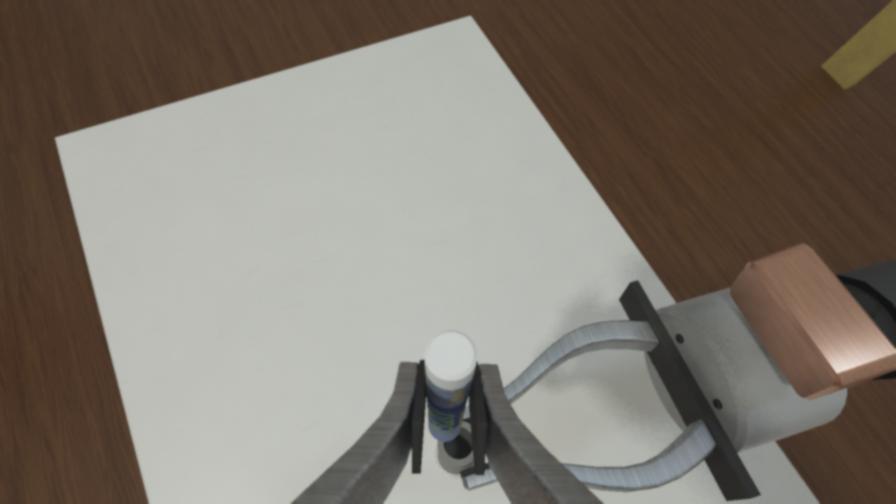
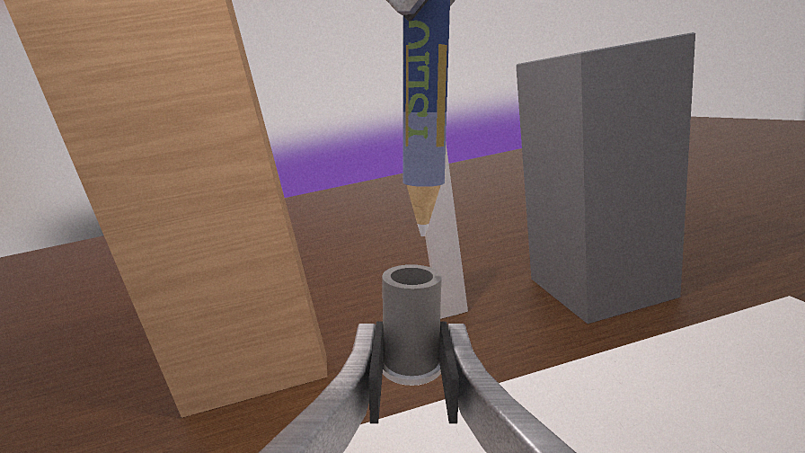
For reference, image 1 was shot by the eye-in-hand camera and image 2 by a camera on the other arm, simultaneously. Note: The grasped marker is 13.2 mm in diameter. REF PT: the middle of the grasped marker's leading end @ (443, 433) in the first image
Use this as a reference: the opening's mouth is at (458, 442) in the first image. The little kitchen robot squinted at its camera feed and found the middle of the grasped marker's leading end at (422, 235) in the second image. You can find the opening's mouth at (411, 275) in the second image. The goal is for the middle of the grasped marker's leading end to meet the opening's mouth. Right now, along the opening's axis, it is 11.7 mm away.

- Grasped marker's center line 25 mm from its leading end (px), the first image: (444, 420)
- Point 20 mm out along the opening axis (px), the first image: (460, 434)
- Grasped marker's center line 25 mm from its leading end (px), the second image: (424, 160)
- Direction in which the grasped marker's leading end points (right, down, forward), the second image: [0.00, 0.95, 0.30]
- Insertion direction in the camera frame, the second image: [0.00, 0.96, 0.29]
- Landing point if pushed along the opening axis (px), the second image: (422, 268)
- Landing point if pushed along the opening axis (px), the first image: (443, 438)
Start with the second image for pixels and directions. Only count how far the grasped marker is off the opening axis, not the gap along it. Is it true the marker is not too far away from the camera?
No
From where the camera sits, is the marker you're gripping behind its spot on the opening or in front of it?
Behind
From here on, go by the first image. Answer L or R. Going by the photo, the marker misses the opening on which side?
L
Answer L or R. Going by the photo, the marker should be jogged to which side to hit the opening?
R
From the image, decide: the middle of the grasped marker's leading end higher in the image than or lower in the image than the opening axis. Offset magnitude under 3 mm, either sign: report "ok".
ok
